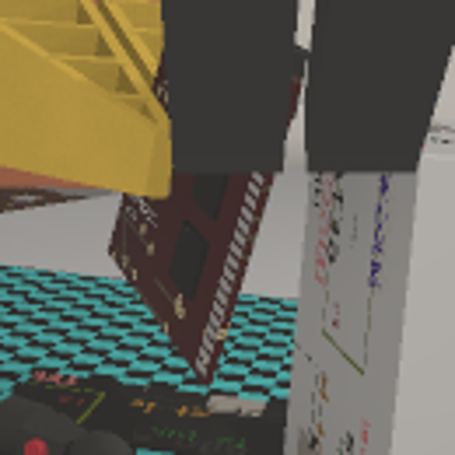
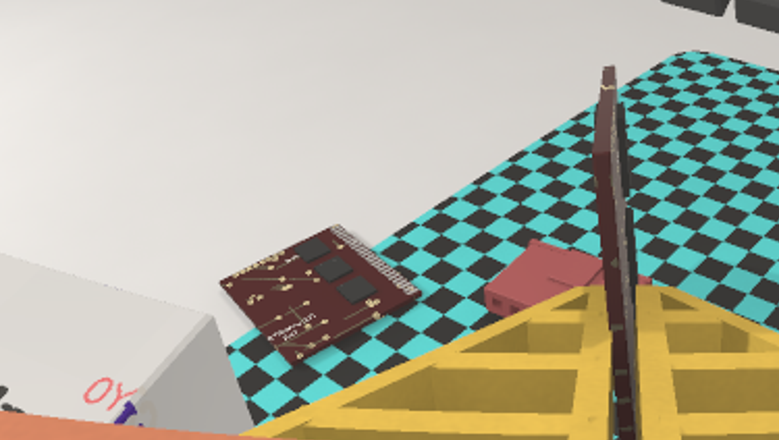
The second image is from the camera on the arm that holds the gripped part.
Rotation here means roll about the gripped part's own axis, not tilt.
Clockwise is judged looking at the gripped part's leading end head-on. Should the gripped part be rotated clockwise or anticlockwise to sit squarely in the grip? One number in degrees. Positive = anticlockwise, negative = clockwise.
4

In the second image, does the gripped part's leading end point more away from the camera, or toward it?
Away

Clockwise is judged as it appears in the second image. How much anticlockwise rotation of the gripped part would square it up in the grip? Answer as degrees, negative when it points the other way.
-4

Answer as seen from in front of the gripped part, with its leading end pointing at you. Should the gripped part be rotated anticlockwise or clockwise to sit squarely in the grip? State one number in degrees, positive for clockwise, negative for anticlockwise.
-4
